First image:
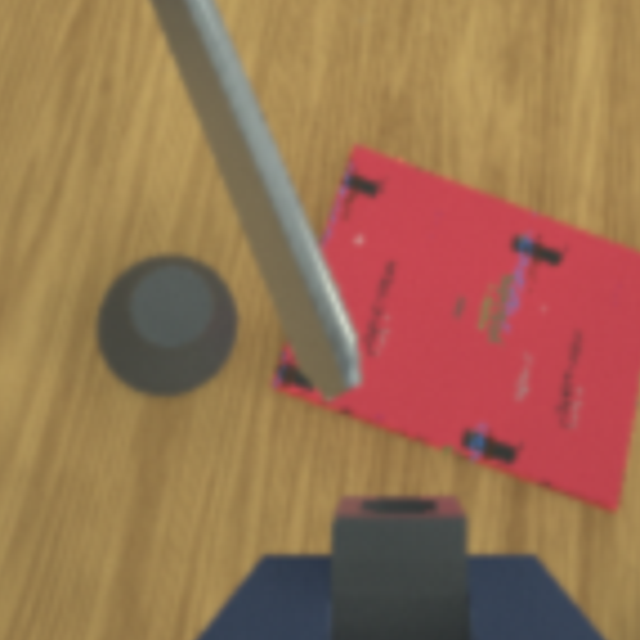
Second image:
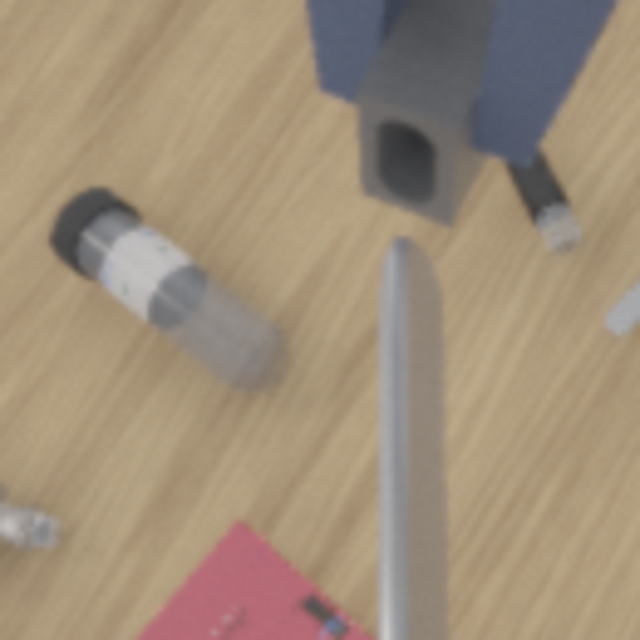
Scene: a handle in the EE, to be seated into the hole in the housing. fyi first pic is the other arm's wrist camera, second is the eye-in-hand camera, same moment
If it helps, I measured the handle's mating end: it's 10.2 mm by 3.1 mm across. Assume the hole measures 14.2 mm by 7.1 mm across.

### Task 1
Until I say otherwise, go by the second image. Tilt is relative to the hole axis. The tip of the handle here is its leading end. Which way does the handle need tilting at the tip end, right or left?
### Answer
Right
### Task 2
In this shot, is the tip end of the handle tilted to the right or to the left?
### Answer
It's tilted to the left.
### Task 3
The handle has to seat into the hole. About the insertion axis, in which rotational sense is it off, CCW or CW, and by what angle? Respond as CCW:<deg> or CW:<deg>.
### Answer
CCW:29
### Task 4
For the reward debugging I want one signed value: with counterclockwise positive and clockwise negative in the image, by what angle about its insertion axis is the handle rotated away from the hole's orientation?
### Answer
29°
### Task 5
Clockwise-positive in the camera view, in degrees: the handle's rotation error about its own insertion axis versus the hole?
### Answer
-29°
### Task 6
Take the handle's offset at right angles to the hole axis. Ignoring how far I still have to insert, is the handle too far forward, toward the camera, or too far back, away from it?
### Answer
It's too far forward.
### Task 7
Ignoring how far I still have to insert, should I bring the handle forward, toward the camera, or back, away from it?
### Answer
I should bring it back.
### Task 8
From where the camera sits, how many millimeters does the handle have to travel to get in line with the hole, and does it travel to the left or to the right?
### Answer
4.8 mm, to the left
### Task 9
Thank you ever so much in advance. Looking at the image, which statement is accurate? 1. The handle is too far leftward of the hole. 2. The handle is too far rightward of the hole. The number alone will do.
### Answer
2
